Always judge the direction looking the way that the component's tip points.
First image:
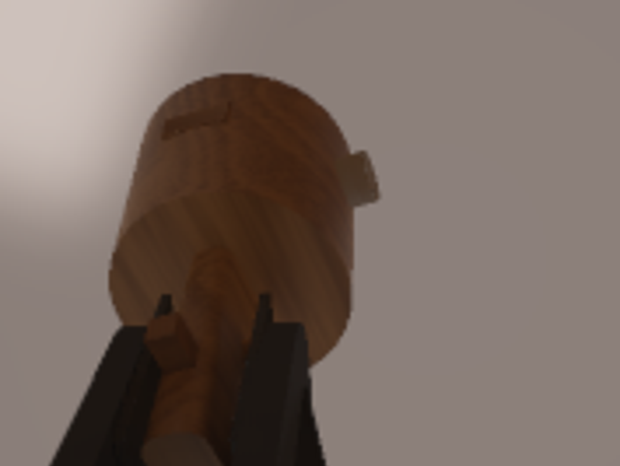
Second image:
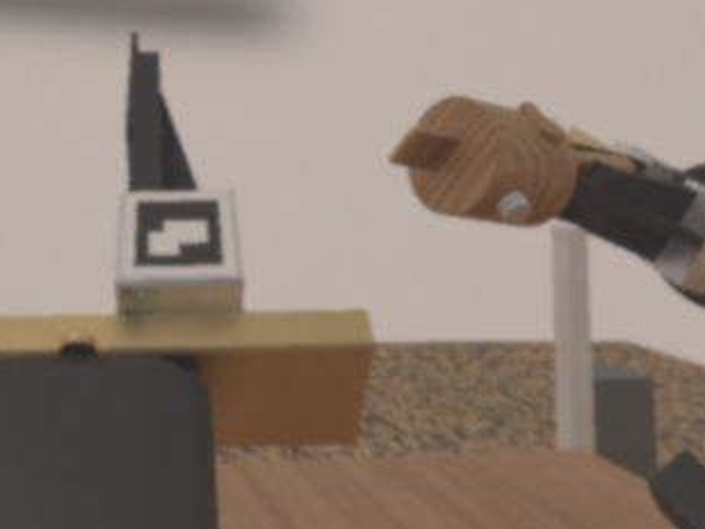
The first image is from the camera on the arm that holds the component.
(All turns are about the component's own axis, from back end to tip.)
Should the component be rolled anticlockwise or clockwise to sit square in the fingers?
Clockwise
